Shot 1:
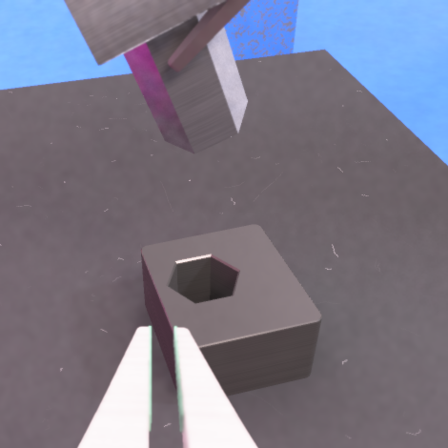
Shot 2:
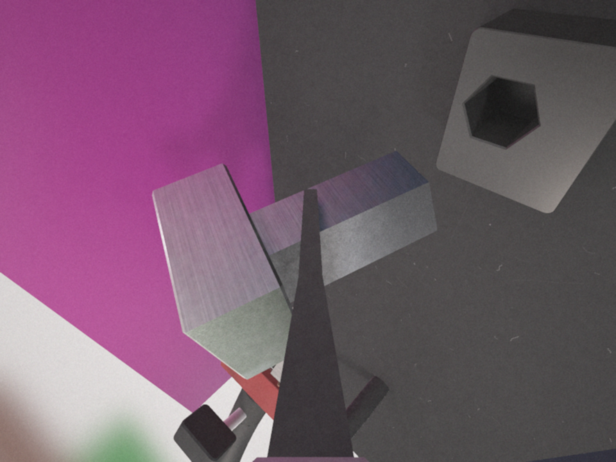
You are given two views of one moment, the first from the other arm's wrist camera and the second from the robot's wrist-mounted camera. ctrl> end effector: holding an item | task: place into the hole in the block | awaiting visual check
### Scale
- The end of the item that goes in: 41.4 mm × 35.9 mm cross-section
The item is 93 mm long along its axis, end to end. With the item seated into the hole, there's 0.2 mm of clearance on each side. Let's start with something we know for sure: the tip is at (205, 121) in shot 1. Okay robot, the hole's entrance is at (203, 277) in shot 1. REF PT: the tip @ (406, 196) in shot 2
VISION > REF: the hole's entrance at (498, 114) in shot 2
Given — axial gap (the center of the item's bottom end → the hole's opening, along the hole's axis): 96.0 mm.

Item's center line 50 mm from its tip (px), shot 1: (168, 27)
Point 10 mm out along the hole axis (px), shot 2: (491, 120)
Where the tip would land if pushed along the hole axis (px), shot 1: (203, 277)
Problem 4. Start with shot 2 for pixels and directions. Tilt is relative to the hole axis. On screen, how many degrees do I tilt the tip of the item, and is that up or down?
7.9°, down
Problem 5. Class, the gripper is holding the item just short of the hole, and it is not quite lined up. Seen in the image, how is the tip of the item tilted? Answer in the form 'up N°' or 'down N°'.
up 7.9°
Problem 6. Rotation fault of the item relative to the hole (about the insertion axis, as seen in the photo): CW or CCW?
CW
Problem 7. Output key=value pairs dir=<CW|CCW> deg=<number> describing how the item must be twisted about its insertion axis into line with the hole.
dir=CCW deg=4.4
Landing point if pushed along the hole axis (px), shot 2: (499, 114)
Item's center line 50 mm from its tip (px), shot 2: (301, 244)
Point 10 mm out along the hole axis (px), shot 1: (203, 264)
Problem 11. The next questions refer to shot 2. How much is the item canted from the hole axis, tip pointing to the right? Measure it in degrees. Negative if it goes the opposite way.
+20.5
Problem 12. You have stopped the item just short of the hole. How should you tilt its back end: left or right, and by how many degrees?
Right, 20.5°
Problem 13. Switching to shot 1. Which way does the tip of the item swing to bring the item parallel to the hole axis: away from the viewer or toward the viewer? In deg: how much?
Toward, 13.3°
